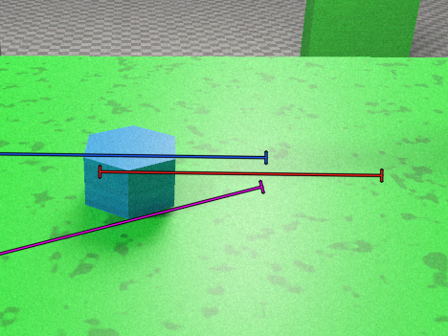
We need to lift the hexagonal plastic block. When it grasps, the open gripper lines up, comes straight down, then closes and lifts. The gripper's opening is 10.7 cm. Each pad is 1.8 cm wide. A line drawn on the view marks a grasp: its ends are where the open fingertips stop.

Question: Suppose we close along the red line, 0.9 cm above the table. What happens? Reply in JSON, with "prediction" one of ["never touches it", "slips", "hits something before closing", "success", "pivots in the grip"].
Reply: {"prediction": "hits something before closing"}
